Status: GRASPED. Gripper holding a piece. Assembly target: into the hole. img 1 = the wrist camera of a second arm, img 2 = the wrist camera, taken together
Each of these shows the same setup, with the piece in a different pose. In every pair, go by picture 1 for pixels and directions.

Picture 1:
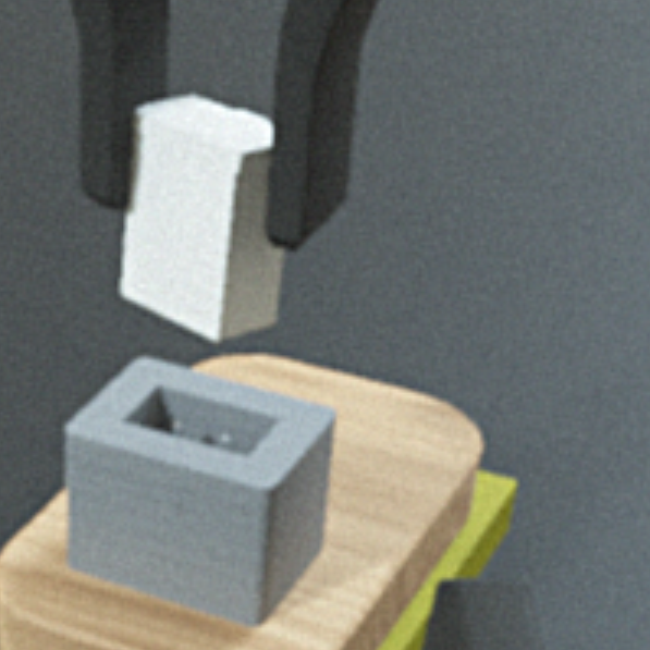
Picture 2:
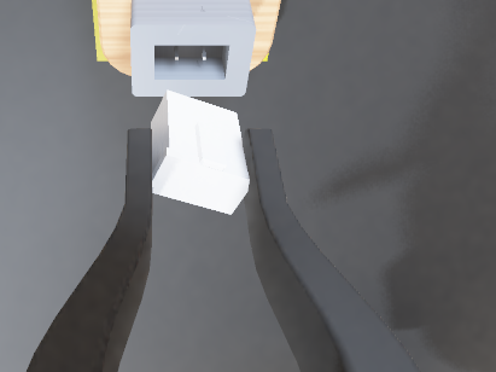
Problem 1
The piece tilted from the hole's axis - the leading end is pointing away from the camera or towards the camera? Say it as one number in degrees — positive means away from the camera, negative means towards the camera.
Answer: -6.0
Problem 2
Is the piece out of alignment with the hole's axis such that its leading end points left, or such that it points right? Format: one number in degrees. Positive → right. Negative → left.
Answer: -3.0
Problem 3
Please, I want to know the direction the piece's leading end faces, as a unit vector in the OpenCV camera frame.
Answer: [-0.05, 0.83, 0.56]
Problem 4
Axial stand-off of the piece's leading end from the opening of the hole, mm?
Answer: 14.6 mm

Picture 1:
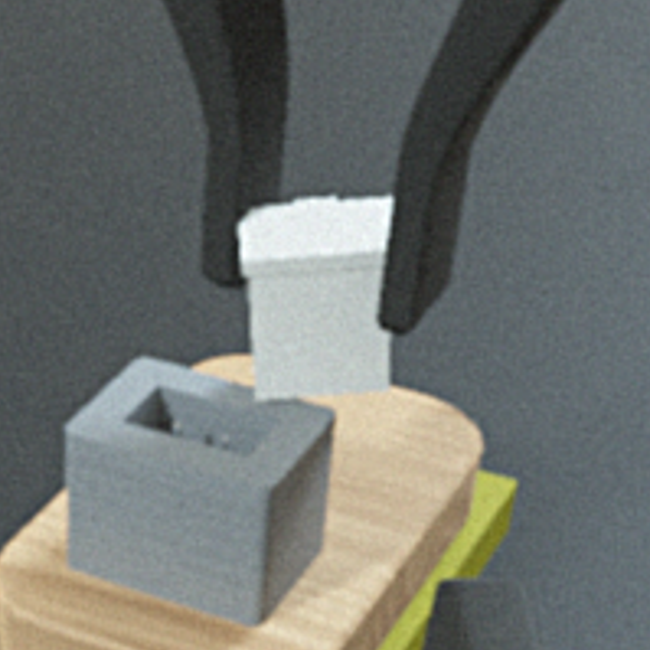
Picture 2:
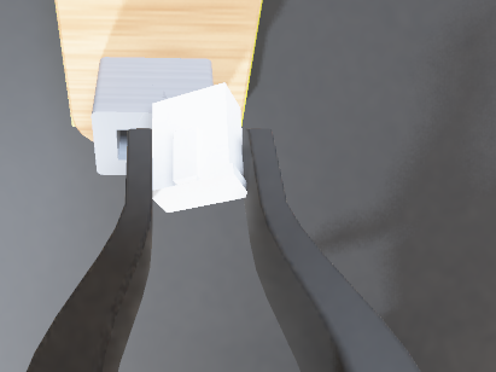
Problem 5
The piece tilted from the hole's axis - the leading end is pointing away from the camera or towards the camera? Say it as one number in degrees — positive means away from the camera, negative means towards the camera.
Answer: 10.9
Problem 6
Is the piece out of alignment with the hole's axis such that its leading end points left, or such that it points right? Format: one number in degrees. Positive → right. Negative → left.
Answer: 4.8
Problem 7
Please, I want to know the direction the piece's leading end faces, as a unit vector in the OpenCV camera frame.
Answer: [0.12, 0.64, 0.76]
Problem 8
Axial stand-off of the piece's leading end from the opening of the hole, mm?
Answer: 1.6 mm

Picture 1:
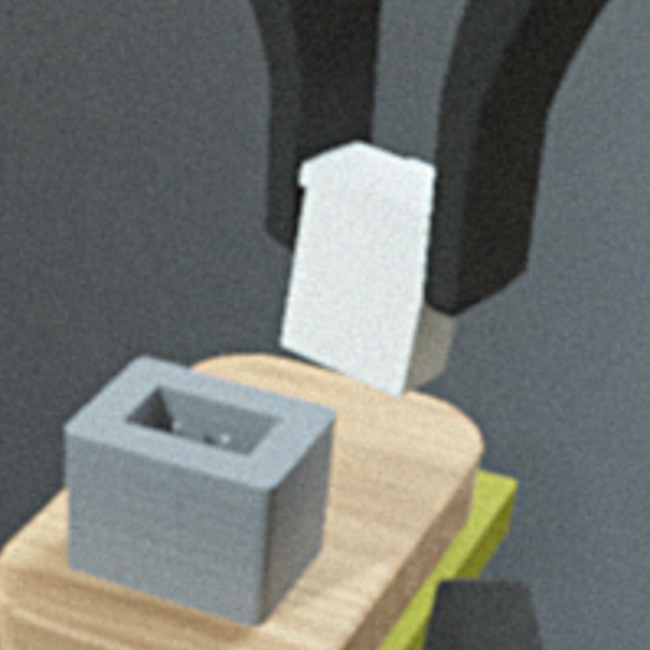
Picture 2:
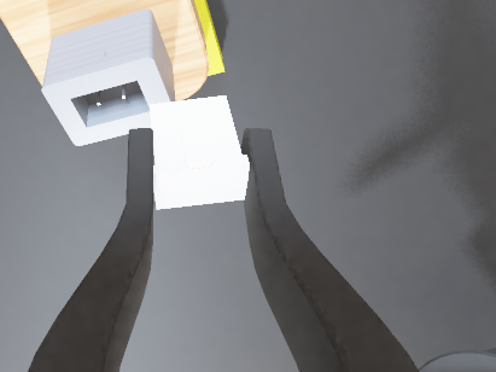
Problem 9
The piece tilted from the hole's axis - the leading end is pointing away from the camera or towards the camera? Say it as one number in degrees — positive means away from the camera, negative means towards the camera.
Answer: -1.6
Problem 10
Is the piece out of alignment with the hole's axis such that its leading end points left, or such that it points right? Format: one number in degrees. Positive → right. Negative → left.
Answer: -4.6
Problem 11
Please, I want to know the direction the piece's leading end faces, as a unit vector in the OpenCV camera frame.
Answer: [-0.07, 0.78, 0.62]
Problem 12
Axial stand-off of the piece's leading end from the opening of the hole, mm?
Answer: 11.6 mm
